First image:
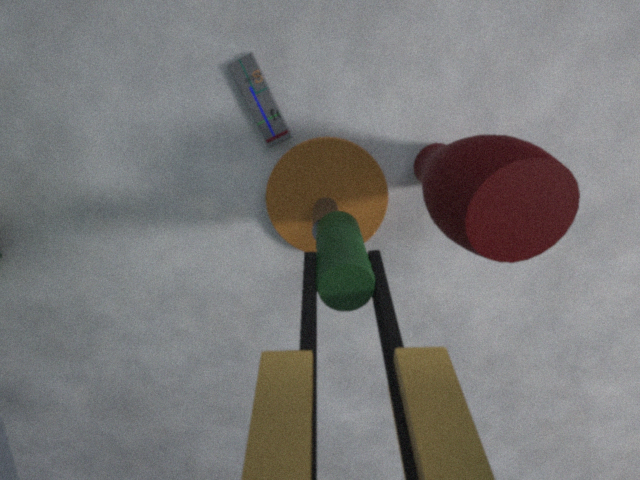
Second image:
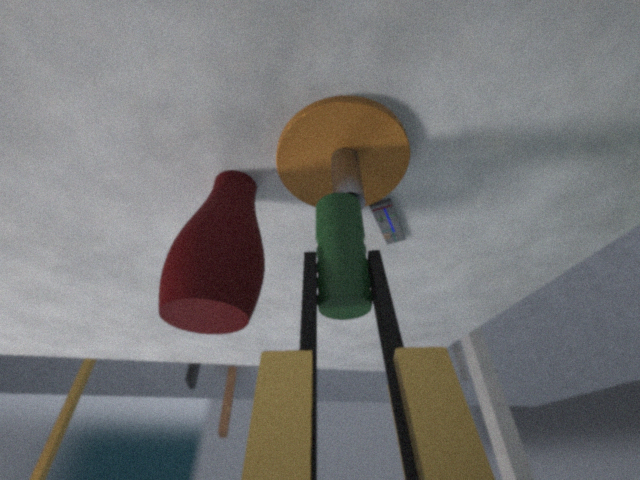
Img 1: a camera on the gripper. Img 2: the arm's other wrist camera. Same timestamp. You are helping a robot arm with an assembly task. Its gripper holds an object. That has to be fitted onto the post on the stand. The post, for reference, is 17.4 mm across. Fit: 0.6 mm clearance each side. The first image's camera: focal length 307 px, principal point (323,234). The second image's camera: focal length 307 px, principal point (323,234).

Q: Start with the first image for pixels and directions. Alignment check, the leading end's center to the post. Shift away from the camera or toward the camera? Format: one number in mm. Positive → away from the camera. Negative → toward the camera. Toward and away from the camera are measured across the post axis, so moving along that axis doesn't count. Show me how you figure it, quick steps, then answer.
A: The first image: leading end at (337,231), post at (327,231)
The second image: leading end at (338,208), post at (349,203)
Let g be the gap along the axis, d the offset away from the first image's camera, and s the offset to the right in the first image
s ≈ 6.2 mm
In the first image it looks 0.1 mm out along the axis: 0.39 g + 0.92 d - 0.04 s = 0.1
In the second image it looks 1.8 mm out along the axis: 0.72 g - 0.7 d - 0.03 s = 1.8
Solving: g = 2.2 mm, d = -0.6 mm
Final answer: 0.6
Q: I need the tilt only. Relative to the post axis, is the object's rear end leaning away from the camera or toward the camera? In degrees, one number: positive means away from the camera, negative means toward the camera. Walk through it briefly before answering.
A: Leading end at (337,231)
50 mm back along its center line: (344,277)
If it were straight, that would be at (344,277)
The difference has a component of 0.0 px toward the camera
At about 2.04 px/mm, that's 0.0 / 2.04 = 0.0 mm
Its rear end leans asin(0.0 / 50) = 0° that way
Final answer: 0
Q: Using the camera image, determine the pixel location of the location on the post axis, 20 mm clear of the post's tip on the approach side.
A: (328,246)
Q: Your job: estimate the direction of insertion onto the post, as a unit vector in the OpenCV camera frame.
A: [-0.01, -0.40, 0.92]
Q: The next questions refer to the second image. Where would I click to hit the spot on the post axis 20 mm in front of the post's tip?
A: (352,232)
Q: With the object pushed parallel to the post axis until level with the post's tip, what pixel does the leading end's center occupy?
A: (338,205)
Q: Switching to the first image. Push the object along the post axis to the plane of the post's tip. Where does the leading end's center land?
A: (337,229)
